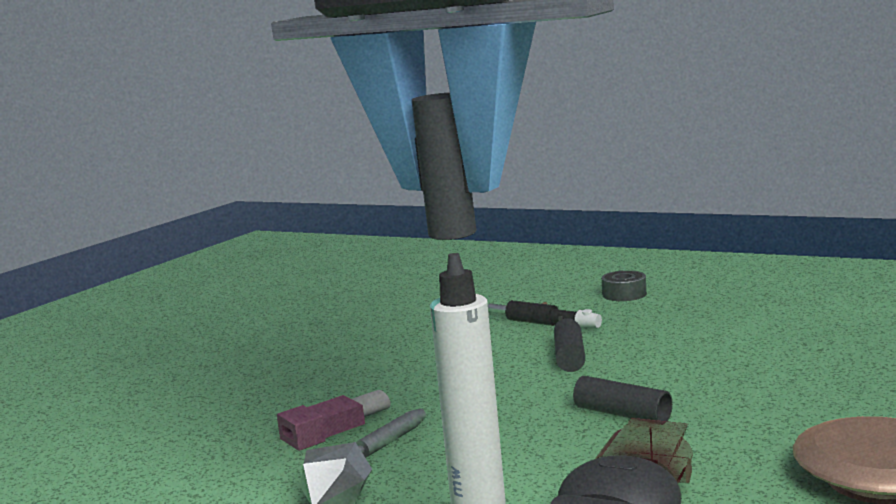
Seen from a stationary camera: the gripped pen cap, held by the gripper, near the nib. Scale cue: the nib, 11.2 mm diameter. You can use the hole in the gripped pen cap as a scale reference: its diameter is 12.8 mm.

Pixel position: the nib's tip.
x=453, y=254
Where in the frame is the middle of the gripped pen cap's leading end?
x=452, y=233
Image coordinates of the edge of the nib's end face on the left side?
x=448, y=254
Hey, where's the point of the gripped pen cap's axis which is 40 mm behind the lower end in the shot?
x=436, y=103
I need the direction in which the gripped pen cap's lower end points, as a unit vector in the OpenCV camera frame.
[0.12, 0.96, 0.27]
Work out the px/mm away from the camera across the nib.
0.8
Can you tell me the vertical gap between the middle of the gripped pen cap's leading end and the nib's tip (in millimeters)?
5 mm
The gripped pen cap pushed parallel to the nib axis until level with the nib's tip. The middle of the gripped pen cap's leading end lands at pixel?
x=454, y=249
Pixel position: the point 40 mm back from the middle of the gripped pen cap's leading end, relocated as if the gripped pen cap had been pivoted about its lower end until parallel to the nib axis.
x=439, y=102
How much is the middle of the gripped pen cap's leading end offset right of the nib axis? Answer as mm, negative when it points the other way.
0
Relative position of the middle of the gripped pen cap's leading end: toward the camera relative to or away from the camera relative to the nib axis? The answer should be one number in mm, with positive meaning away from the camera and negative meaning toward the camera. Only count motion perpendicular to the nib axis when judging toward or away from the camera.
+6
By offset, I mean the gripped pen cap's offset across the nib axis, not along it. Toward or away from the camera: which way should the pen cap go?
Toward the camera
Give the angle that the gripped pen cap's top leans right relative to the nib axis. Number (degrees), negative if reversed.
-1
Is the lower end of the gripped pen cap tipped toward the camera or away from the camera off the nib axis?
away
